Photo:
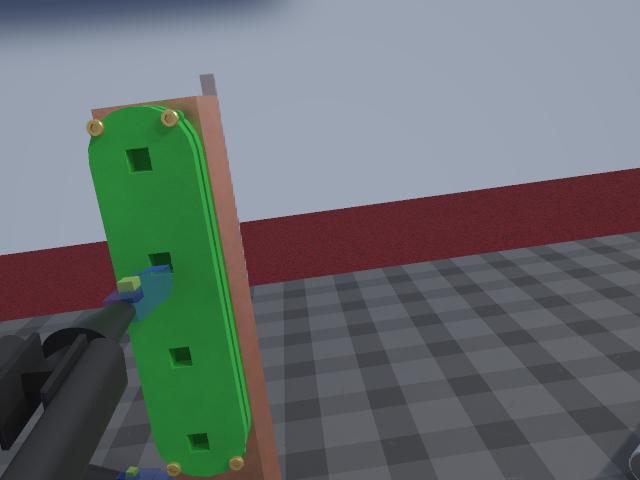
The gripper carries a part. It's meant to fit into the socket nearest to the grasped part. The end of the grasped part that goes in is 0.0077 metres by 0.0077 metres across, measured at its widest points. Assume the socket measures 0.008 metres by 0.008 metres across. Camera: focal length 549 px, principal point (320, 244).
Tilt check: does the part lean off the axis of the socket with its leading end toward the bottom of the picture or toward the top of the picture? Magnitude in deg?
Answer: 0°

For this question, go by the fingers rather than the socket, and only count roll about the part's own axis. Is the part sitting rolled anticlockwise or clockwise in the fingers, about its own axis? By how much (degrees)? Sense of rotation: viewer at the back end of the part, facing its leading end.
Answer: 11° anticlockwise

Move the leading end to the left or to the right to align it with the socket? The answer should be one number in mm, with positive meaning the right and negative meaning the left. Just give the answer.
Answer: -2.3

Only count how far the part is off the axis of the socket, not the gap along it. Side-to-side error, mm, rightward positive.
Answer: 2.3 mm

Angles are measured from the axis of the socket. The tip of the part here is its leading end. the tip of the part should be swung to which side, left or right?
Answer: left

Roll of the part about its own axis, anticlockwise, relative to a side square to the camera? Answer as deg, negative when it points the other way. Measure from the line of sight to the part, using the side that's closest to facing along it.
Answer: -33

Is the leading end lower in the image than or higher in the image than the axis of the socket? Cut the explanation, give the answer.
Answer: lower

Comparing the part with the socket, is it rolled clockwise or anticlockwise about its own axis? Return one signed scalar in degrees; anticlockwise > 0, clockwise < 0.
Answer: 1

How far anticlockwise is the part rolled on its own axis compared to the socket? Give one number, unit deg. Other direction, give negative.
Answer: 1
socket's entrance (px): (160, 263)
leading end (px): (161, 275)
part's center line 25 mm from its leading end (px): (131, 302)
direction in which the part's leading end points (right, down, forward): [0.10, -0.27, 0.96]
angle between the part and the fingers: 10°
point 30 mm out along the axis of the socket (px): (131, 293)
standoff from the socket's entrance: 6.9 mm
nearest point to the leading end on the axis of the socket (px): (154, 269)
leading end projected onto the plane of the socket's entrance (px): (167, 269)
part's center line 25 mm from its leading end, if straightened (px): (137, 301)
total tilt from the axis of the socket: 4°
